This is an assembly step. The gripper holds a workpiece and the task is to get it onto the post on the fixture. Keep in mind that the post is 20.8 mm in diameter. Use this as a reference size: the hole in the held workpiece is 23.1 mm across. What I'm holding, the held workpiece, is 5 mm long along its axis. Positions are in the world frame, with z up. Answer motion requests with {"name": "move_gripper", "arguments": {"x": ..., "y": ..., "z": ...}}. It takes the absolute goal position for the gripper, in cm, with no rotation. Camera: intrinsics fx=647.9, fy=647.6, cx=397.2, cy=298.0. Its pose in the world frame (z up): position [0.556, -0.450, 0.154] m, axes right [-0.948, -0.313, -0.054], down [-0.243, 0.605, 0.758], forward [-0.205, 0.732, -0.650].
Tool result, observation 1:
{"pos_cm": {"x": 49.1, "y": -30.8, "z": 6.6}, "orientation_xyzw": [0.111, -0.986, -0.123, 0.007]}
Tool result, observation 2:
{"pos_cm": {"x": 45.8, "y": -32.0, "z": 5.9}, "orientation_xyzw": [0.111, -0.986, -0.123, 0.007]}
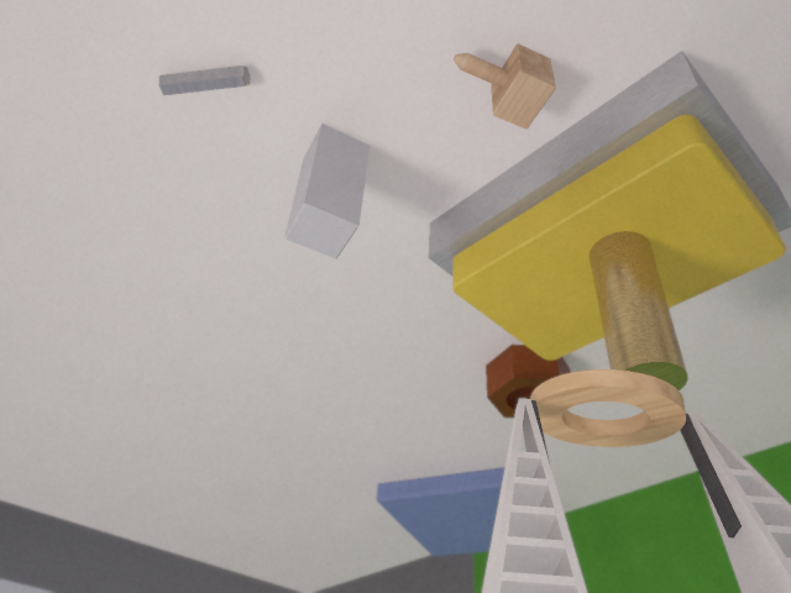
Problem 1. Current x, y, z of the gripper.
{"x": 45.8, "y": -32.0, "z": 5.9}
